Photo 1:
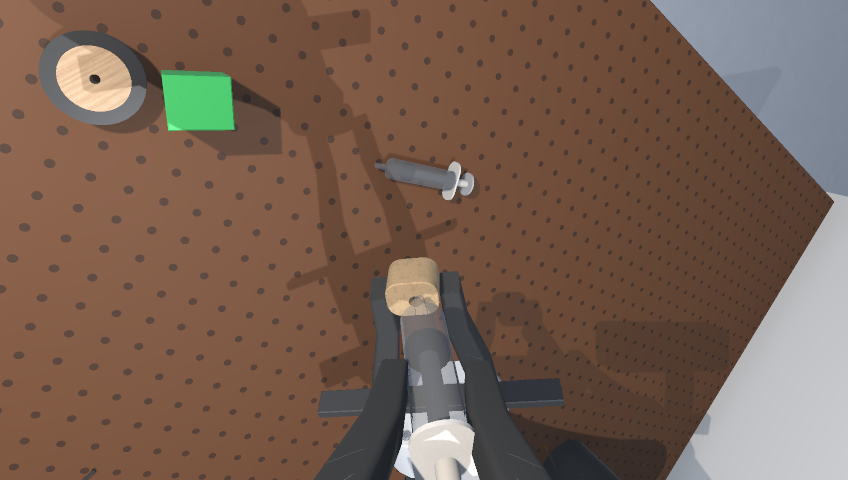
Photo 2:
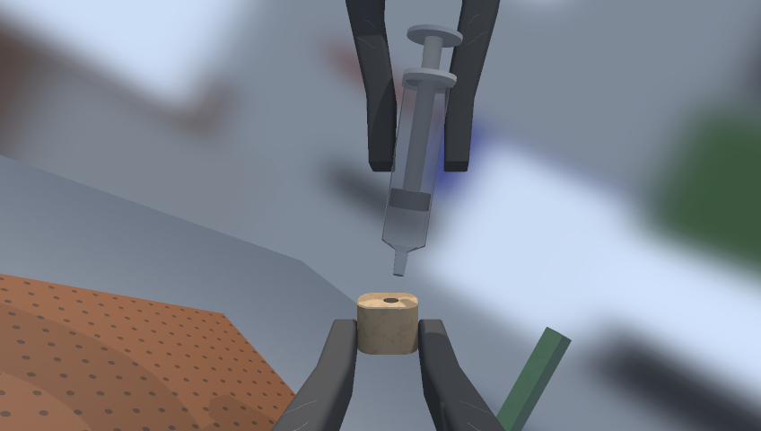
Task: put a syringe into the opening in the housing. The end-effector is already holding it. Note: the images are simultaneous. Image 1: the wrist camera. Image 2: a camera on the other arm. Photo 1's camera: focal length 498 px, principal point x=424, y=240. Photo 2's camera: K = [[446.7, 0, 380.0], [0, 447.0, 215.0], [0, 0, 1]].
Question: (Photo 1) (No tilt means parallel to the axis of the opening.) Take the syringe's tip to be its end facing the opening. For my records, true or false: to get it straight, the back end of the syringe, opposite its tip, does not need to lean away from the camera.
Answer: False
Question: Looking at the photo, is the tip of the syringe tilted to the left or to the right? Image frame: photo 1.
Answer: To the left.
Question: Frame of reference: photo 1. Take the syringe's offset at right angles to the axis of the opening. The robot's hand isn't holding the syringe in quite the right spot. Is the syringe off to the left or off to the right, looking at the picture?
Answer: It's off to the right.
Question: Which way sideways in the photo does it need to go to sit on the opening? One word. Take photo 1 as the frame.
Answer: left
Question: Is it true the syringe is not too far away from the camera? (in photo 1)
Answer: Yes
